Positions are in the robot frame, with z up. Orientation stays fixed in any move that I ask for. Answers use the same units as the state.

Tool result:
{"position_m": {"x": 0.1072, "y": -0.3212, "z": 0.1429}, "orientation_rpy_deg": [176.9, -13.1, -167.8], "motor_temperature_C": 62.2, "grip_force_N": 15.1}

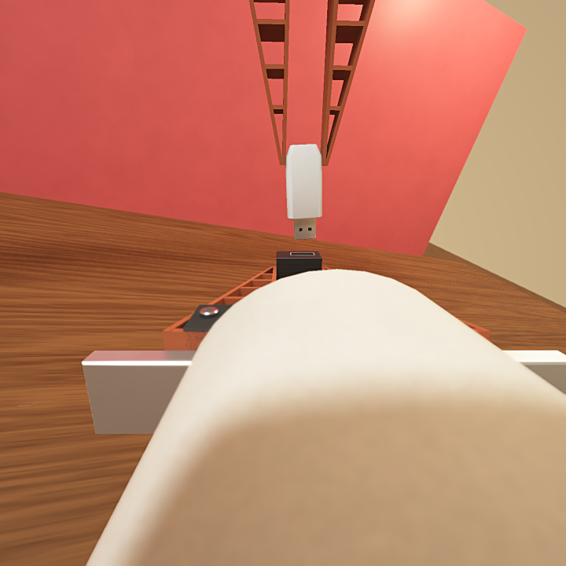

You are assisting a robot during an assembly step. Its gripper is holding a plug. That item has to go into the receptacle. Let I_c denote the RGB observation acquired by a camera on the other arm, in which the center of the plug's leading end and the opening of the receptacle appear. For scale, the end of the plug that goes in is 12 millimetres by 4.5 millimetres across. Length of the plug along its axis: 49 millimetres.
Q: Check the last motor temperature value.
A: 62.2 C
